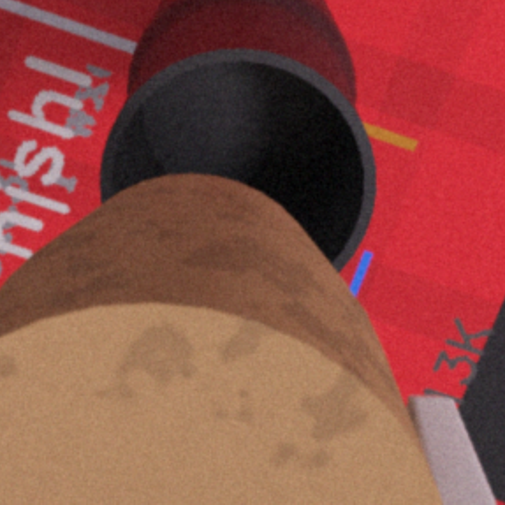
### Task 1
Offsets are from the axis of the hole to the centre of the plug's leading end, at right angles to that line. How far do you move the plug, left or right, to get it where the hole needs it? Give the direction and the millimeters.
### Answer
3.8 mm right
